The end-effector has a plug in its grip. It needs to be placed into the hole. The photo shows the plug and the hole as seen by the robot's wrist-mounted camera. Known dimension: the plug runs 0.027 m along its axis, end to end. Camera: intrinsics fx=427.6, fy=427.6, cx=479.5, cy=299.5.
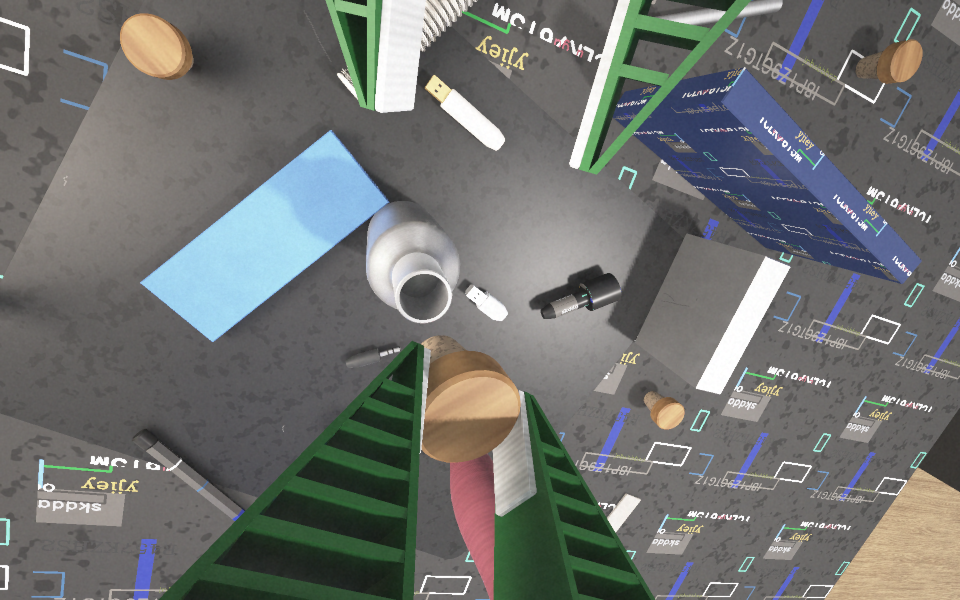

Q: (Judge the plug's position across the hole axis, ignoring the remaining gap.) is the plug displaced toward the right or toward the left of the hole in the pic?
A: toward the left
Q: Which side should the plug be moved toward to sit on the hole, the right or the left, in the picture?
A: right
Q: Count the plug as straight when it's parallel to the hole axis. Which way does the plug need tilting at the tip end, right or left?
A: Right
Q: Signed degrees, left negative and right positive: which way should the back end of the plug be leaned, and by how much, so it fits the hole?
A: -6.0°
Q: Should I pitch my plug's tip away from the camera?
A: Yes.
